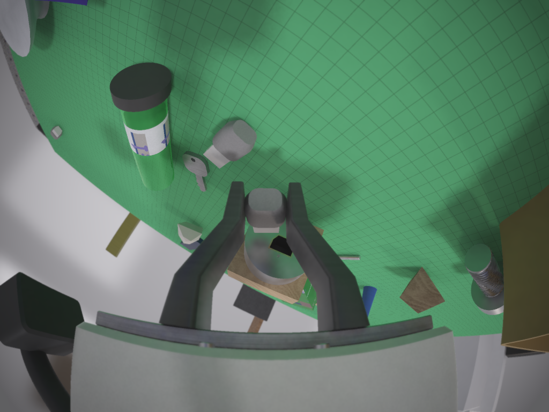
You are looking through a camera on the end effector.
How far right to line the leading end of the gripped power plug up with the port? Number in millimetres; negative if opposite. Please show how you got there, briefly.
Leading end at (266, 224), port at (283, 245)
Gap along the axis ≈ 15.4 mm
Pushed straight in, it lands at (263, 234)
Its miss has a component of 21.7 px left
Scale that way ≈ 1.59 px/mm
Offset = 21.7 / 1.59 = 13.6 mm
Answer: 13.6

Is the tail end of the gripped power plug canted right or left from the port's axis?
Left

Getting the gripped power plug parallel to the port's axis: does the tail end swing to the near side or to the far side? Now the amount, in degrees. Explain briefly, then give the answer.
If it were straight, the gripped power plug would be seen about 26° from end-on
It's seen about 18° from end-on
Its tail end leans 26 - 18 = 8° to the near side, so its leading end points to the far side
Answer: Far side, 8°

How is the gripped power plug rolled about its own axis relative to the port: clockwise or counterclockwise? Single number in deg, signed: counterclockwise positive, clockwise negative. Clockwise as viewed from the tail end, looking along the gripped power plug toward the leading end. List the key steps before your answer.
Across its leading end, its midline runs from (254, 224) to (278, 224)
Matched to the port, that would run from (255, 220) to (277, 229)
So it's rolled about 23° counterclockwise
Answer: 23
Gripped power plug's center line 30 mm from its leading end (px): (265, 204)
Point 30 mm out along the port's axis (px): (293, 225)
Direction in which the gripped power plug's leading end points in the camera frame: [-0.01, 0.38, 0.92]
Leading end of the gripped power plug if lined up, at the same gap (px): (287, 236)
